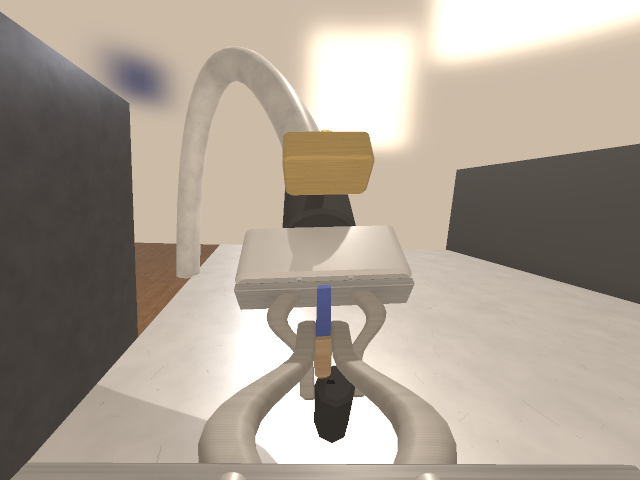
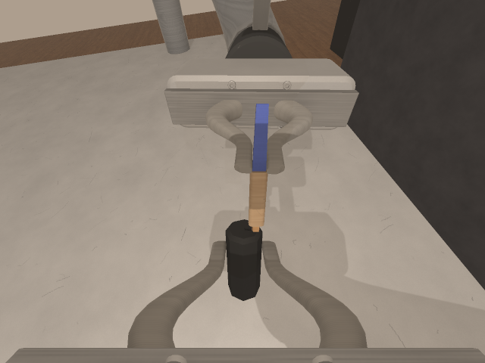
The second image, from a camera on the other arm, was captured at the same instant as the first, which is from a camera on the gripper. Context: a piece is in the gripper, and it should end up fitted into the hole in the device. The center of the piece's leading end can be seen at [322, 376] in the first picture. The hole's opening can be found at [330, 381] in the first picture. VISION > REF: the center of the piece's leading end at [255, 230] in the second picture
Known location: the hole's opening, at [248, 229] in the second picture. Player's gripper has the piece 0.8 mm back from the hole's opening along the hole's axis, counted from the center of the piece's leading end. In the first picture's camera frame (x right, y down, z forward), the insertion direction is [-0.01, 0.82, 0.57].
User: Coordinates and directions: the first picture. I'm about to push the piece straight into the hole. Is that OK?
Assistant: No. Turn the piece 5° clockwise, as seen from its tail end. Move the piece 0.0042 m to the right and 0.0017 m nearer to the camera. Then slide it straight in.
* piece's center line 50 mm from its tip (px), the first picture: [323, 308]
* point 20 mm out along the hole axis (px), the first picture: [332, 359]
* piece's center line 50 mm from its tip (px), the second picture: [260, 135]
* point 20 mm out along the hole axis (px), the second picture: [248, 196]
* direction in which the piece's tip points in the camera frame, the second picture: [-0.01, 0.90, 0.44]
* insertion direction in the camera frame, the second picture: [0.01, 0.90, 0.43]
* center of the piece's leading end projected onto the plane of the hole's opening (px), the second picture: [255, 232]
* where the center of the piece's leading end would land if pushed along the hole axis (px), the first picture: [322, 377]

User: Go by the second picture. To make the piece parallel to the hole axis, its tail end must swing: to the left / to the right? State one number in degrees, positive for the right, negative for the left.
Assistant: -1
